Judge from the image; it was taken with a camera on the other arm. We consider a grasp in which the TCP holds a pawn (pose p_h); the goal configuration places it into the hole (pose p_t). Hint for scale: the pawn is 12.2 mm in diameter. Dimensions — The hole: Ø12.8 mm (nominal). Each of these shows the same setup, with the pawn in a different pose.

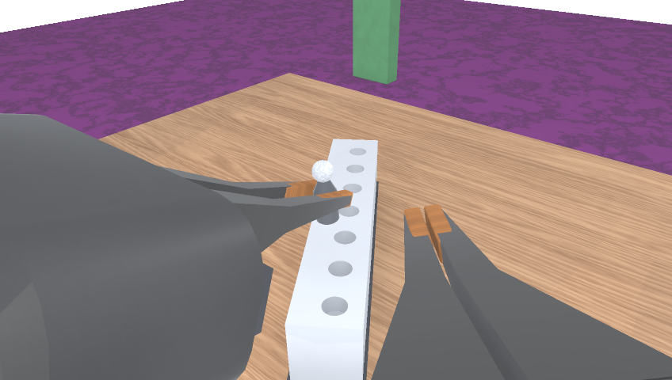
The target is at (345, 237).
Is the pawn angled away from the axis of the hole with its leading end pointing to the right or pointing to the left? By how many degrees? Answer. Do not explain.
Right, 4 degrees
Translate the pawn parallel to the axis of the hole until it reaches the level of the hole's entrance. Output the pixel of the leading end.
(328, 253)

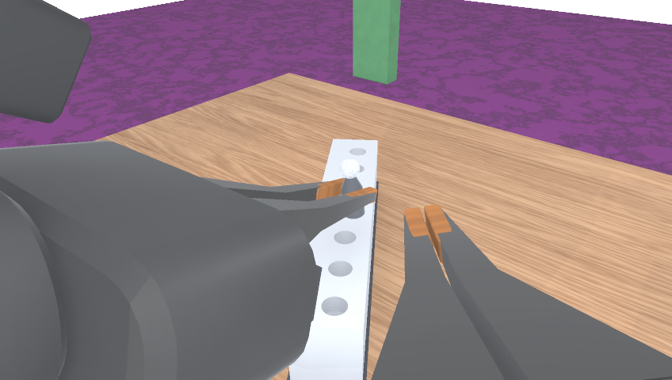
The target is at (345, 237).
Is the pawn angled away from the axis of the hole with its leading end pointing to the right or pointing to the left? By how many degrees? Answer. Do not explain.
Right, 5 degrees
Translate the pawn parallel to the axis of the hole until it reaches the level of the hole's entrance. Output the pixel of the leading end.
(354, 230)

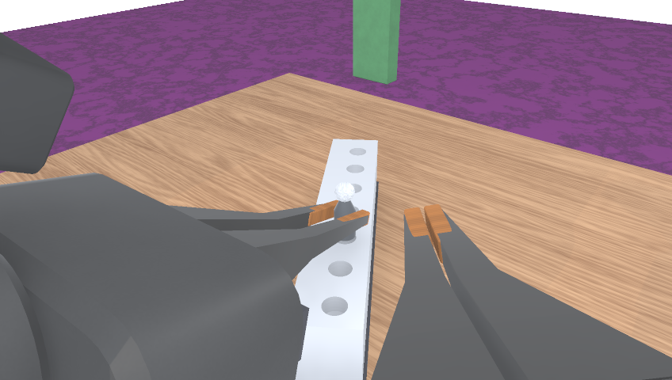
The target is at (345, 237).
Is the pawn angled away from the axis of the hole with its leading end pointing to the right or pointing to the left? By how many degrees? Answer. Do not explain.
0 degrees
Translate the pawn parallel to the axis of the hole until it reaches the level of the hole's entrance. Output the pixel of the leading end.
(345, 237)

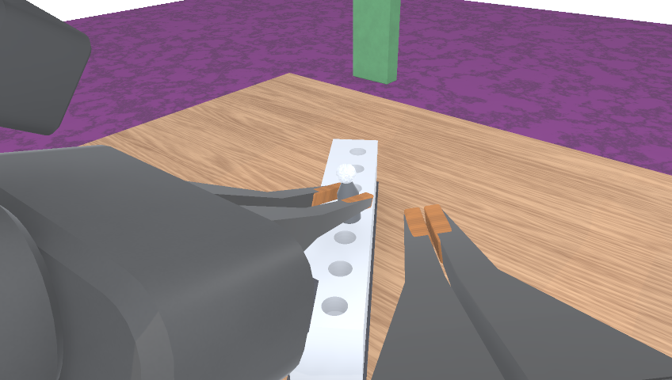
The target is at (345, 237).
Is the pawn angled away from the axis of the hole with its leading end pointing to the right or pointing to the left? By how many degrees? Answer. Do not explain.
Right, 5 degrees
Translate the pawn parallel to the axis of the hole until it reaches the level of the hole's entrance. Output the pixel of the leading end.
(350, 232)

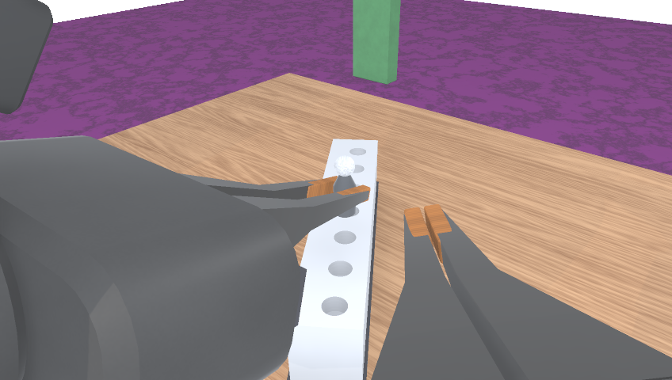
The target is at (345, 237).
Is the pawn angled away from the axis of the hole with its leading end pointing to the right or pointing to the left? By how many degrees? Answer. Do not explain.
0 degrees
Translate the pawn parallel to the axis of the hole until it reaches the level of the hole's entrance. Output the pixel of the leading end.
(344, 237)

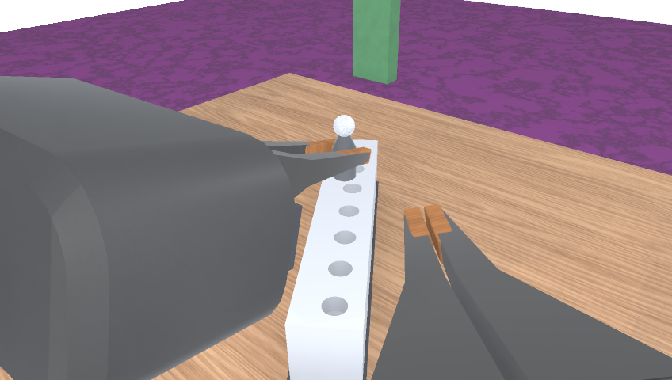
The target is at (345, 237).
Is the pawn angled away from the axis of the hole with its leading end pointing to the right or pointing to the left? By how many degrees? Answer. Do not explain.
0 degrees
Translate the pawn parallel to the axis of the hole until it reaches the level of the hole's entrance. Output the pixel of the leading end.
(344, 237)

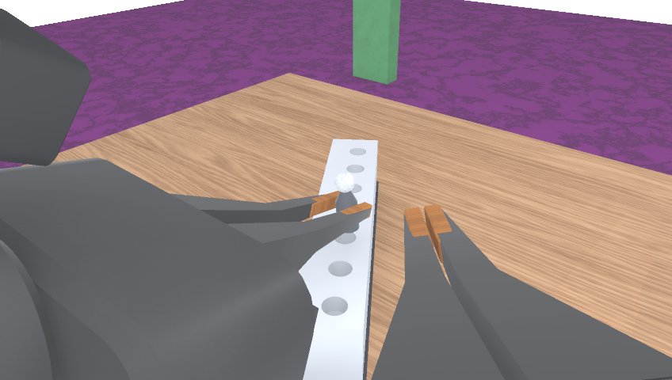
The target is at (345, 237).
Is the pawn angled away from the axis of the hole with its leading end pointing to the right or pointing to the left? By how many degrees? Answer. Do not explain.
Right, 4 degrees
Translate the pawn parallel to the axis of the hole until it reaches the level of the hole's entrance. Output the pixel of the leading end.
(348, 237)

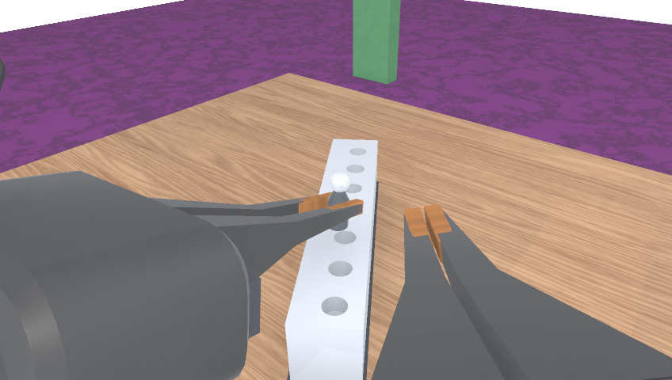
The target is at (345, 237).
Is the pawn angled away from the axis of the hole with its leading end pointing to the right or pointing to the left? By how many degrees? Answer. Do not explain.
Left, 3 degrees
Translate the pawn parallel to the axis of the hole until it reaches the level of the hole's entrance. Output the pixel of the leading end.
(337, 235)
